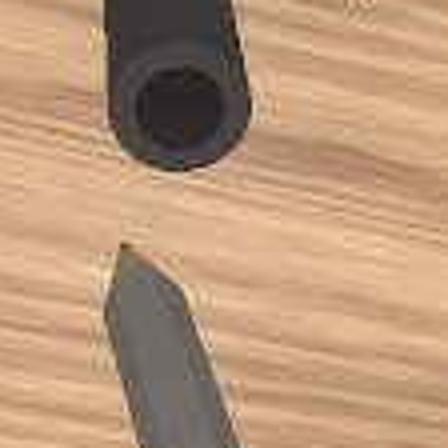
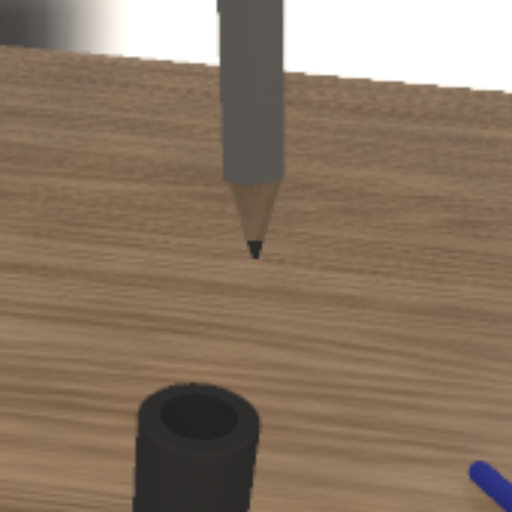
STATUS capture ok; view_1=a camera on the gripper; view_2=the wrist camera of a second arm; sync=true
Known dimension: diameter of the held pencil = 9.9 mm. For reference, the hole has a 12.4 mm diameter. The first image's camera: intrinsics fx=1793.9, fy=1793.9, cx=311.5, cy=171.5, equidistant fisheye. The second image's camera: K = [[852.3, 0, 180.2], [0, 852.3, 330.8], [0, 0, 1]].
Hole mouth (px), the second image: (199, 415)
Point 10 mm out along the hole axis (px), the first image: (184, 142)
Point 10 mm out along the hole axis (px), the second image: (204, 361)
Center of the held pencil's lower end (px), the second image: (255, 257)
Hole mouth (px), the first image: (180, 109)
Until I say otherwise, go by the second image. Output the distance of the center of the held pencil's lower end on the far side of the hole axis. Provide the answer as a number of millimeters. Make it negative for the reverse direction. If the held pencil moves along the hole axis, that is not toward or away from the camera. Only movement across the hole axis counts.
+9.2
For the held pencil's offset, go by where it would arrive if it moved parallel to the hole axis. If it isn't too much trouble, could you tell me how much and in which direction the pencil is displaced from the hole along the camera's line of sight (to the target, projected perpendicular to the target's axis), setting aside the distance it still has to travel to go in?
9.2 mm away from the camera
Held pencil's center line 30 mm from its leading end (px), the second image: (252, 57)
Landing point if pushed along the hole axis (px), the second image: (239, 388)
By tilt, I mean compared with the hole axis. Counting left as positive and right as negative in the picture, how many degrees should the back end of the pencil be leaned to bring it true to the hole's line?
-7°
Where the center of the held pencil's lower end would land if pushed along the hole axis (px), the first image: (119, 159)
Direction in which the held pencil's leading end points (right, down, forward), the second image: [0.06, 0.85, 0.52]
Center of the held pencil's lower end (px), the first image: (124, 246)
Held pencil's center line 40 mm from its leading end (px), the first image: (182, 426)
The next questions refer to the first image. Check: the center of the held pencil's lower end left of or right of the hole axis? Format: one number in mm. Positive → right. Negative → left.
-8.7
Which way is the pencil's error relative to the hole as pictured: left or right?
Left
